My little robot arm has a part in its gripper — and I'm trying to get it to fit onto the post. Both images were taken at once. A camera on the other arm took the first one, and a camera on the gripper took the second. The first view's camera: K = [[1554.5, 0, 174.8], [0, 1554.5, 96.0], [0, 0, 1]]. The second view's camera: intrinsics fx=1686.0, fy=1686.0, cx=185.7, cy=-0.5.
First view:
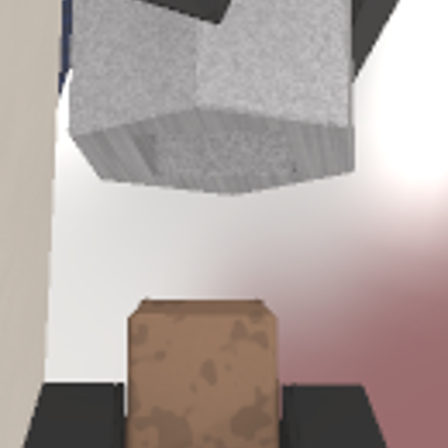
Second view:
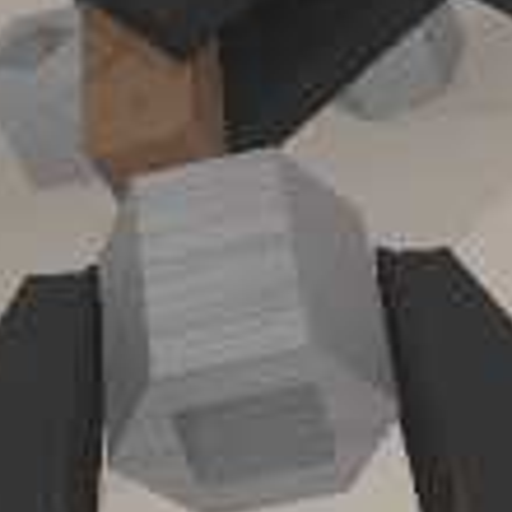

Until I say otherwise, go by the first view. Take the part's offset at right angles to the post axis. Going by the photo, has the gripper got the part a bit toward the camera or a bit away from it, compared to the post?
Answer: A bit toward the camera, 7.5 mm.
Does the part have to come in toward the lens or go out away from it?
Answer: out
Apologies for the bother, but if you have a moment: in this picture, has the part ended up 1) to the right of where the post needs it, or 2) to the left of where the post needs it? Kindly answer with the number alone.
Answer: 1
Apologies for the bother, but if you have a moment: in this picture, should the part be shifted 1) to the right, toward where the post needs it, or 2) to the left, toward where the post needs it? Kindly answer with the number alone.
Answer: 2
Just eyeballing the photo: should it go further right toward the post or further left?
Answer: It should go further left.
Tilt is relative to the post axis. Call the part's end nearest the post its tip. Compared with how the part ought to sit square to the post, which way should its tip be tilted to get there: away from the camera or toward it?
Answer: Toward it
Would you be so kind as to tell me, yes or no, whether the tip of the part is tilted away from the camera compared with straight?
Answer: Yes
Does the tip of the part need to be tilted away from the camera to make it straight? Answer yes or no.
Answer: no
